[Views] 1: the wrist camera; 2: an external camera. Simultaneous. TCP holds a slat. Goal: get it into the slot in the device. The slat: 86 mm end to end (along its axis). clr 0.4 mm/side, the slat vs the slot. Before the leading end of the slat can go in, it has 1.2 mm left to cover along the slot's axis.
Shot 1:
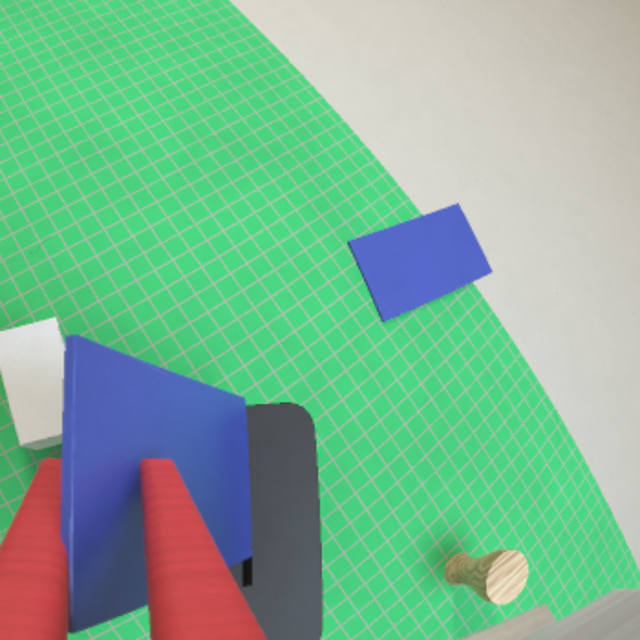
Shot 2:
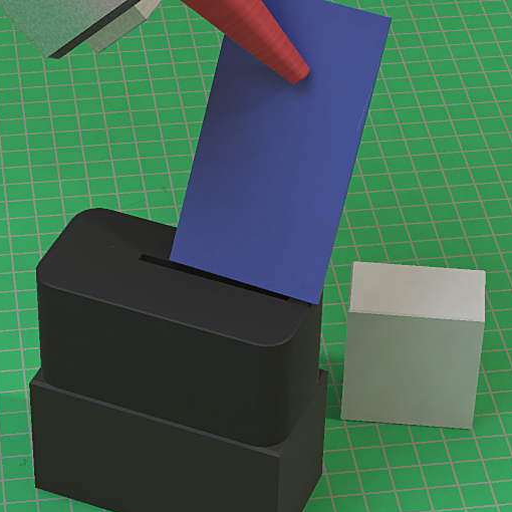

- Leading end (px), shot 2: [243, 282]

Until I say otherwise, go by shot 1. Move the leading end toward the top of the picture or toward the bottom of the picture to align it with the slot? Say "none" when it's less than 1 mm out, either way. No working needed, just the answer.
Down

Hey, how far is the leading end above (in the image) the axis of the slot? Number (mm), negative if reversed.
9.4
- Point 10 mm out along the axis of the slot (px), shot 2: [214, 250]
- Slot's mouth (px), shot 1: [245, 508]
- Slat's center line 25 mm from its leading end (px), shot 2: [263, 200]
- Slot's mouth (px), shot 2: [214, 277]
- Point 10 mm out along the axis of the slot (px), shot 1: [254, 510]

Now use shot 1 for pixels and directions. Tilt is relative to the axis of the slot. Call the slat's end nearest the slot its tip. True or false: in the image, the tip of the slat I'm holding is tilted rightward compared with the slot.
True

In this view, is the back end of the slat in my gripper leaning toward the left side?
Yes
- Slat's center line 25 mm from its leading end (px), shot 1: [214, 479]
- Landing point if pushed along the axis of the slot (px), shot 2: [243, 285]
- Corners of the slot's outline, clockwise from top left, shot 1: [237, 428], [247, 428], [252, 585], [242, 587]
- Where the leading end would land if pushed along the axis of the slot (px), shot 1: [244, 477]
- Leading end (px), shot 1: [246, 477]
